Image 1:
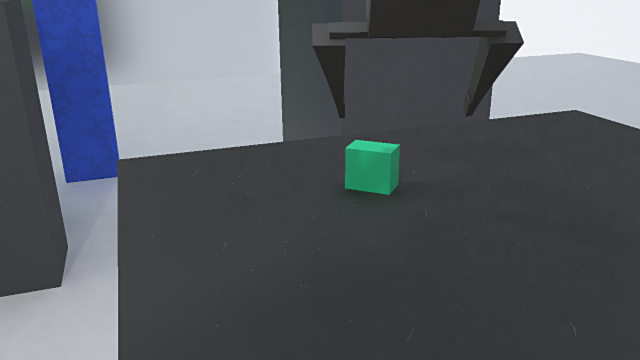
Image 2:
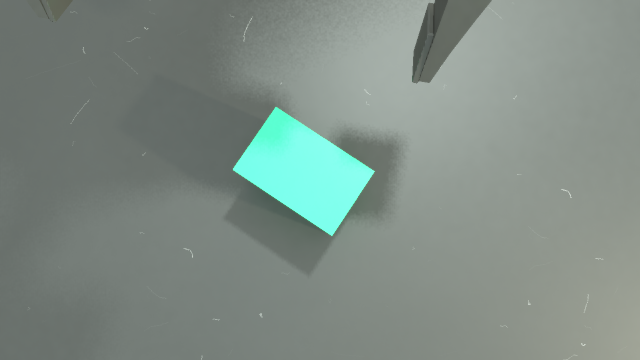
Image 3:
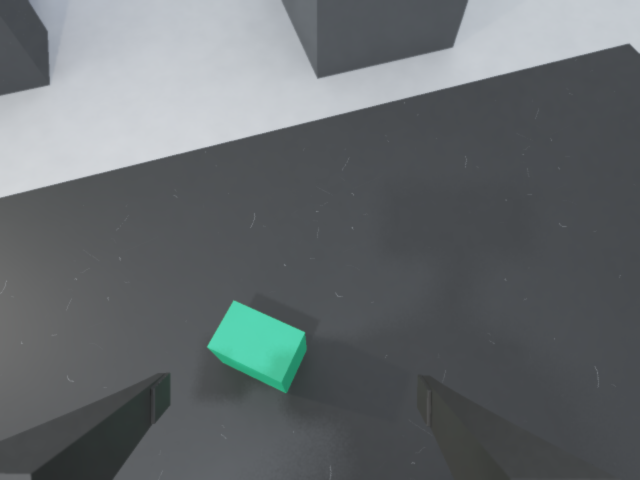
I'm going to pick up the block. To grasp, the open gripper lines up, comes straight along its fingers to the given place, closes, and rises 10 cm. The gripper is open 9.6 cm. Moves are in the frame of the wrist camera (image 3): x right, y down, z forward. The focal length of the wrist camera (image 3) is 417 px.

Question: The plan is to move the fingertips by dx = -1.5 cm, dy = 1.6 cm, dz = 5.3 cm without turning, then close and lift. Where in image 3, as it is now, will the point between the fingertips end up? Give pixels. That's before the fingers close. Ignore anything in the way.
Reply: (270, 383)

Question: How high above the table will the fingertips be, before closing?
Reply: 2.1 cm

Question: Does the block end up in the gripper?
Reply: No.

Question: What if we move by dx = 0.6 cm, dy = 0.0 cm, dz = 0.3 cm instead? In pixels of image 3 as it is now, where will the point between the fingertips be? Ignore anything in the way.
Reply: (309, 387)

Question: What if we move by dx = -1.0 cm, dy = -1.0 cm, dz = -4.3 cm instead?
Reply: (250, 406)

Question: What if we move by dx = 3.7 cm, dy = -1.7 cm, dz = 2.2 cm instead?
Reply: (381, 333)
